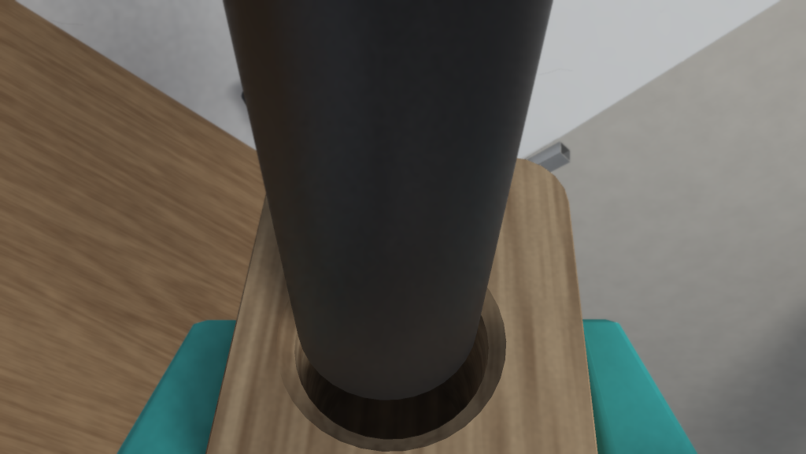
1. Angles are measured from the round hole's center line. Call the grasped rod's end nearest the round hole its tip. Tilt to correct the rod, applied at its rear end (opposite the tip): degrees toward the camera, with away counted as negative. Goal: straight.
2°
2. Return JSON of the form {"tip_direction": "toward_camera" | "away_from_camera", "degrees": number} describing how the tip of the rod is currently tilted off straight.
{"tip_direction": "toward_camera", "degrees": 2}
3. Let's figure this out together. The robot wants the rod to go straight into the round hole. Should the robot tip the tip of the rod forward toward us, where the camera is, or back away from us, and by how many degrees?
Back away from us, 2 degrees.
